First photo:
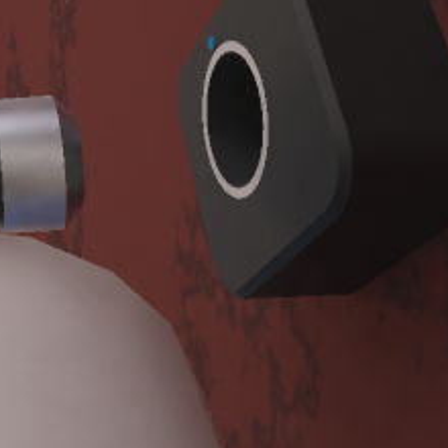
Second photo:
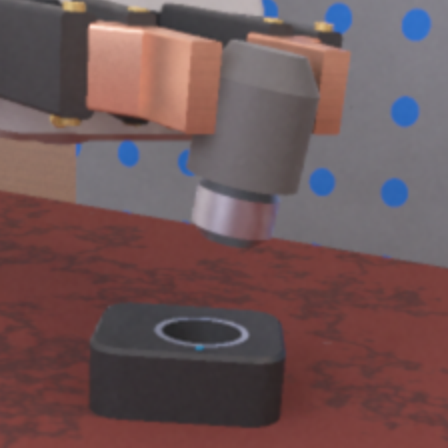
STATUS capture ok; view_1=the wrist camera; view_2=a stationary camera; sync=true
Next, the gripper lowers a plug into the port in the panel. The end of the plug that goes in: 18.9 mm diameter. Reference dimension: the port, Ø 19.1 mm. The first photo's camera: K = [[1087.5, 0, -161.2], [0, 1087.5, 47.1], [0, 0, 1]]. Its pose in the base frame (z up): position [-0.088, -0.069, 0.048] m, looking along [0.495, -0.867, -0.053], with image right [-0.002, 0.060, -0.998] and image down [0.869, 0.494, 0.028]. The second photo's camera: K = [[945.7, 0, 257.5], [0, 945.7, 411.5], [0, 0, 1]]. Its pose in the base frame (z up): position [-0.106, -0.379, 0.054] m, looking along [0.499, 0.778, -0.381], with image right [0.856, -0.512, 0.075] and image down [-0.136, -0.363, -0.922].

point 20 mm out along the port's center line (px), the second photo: (206, 247)
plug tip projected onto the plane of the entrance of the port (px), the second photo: (223, 329)
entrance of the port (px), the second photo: (201, 331)
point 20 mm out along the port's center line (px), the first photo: (92, 123)
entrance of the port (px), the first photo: (233, 119)
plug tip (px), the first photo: (76, 160)

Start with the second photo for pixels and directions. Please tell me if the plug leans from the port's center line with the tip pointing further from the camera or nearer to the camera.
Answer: further

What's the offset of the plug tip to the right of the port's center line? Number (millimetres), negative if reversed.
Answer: 5.1

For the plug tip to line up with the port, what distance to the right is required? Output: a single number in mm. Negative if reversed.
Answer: -5.1
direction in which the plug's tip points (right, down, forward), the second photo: [-0.22, 0.89, 0.39]

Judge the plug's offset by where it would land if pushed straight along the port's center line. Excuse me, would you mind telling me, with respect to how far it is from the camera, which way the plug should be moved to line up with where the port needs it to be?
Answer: Nearer the camera
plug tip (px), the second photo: (229, 239)

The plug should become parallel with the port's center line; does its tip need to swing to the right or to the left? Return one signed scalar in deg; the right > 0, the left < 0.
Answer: 8

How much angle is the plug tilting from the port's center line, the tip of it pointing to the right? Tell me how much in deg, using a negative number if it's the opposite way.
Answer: -8
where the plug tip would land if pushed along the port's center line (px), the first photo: (226, 155)
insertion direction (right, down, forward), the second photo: [-0.08, 0.92, 0.38]
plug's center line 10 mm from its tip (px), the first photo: (5, 165)
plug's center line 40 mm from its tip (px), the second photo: (268, 57)
